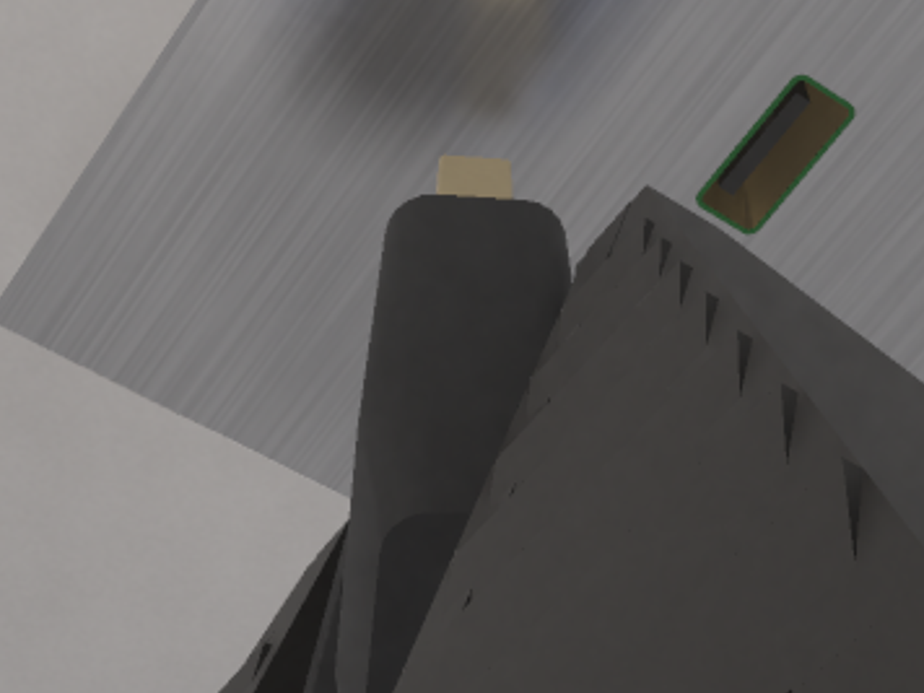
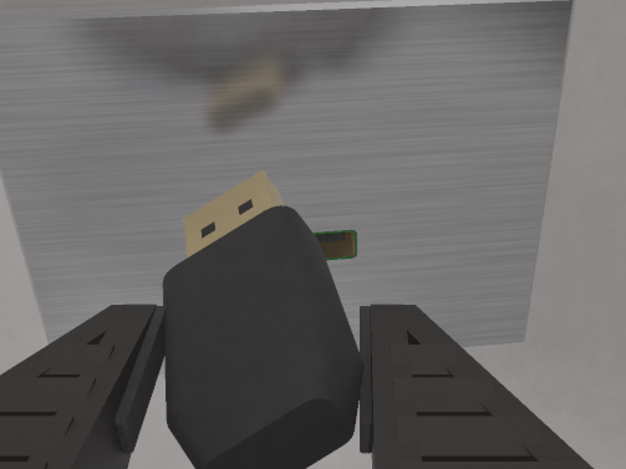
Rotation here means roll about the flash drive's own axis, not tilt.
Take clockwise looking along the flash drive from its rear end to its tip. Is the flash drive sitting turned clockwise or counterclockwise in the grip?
Counterclockwise
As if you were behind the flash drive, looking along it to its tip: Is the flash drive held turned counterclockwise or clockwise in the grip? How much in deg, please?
27.8° counterclockwise
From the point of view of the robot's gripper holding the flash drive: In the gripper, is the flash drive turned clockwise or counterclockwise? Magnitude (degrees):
27.8° counterclockwise
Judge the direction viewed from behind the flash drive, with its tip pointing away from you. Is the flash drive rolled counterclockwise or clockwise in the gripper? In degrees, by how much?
27.8° counterclockwise
